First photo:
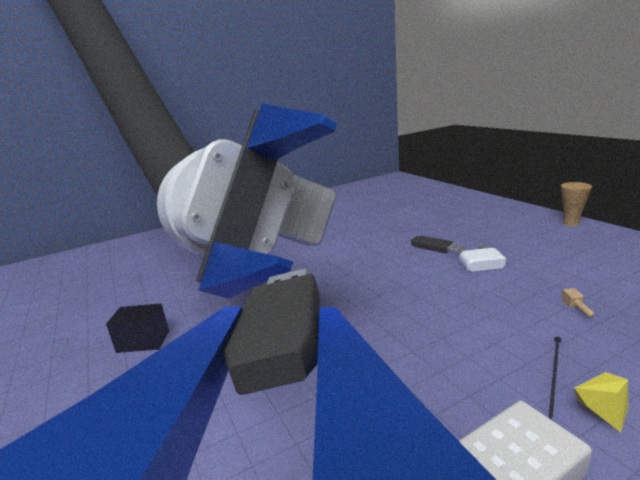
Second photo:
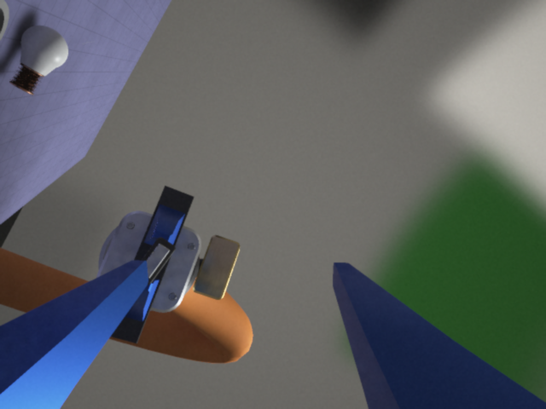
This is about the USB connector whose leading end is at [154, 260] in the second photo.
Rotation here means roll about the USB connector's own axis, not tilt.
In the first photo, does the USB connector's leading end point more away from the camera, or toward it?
Away
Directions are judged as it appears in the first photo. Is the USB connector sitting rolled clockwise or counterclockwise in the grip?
Counterclockwise
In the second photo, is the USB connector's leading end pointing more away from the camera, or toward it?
Toward
